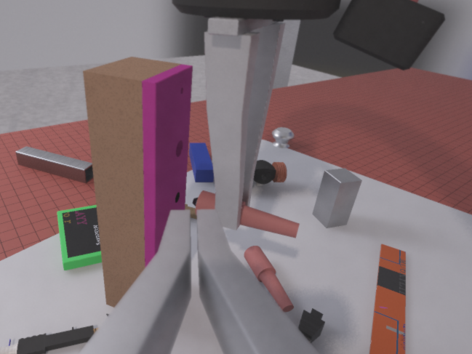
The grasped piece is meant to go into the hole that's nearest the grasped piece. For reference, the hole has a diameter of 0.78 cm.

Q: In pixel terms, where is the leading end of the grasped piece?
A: [193, 201]
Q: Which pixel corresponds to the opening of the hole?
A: [177, 197]
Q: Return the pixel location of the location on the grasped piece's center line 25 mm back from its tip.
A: [228, 211]
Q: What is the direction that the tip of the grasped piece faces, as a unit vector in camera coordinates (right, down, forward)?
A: [-0.92, -0.24, 0.31]
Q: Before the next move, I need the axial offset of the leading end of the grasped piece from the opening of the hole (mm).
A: 12.5 mm
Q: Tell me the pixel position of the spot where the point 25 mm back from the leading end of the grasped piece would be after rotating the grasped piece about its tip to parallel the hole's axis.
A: [228, 210]
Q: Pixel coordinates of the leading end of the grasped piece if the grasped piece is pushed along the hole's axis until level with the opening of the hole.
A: [177, 196]
